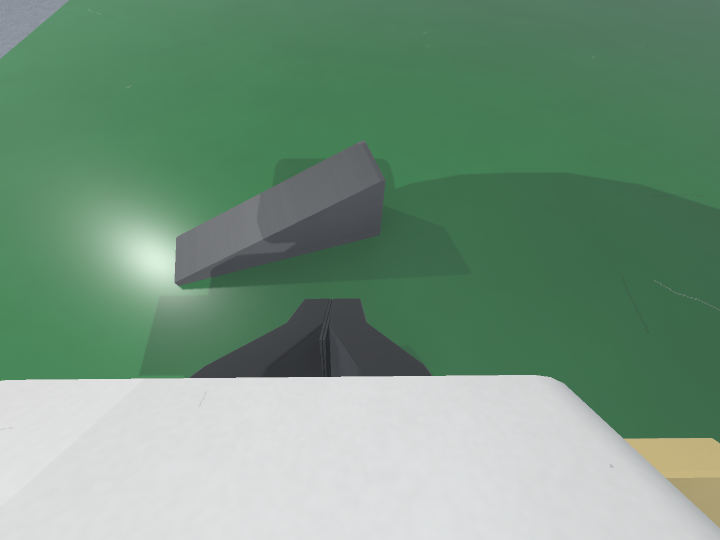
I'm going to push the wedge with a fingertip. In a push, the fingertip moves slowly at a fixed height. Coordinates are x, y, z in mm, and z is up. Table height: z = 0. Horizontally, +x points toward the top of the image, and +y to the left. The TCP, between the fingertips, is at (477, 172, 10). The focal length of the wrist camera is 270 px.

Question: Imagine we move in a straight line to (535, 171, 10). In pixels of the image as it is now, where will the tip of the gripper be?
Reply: (340, 210)

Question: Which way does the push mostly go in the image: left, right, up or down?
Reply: up

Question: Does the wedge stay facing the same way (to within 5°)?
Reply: No.
